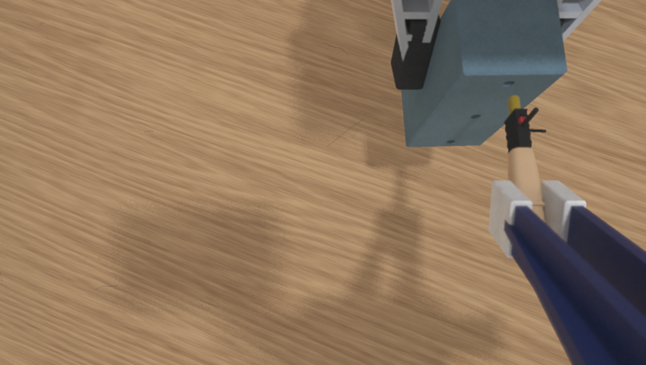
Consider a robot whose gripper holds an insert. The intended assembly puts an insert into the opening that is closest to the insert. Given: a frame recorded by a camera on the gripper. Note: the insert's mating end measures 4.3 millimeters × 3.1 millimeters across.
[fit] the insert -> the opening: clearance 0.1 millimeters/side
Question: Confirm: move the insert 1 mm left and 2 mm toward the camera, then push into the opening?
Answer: Not yet. That move goes the wrong way. Swing the insert's rear end 9° away from the camera, pivoting on its leading end. Move the insert 1 mm left and 2 mm away from the camera. Then guide it straight in.
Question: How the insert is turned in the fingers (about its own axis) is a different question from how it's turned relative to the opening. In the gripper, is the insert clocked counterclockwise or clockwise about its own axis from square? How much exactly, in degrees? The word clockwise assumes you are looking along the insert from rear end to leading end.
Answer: Unclear from this view: probably between 27° clockwise and 6° counterclockwise. A closer look or another angle would help.
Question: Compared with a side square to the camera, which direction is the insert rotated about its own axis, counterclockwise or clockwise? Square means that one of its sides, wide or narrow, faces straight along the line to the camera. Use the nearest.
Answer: clockwise
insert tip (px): (513, 98)
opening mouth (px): (508, 84)
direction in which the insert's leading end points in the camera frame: [0.00, -0.93, 0.37]
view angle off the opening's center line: 70°
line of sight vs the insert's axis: 62°
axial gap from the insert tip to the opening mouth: 6 mm
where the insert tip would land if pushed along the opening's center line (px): (511, 81)
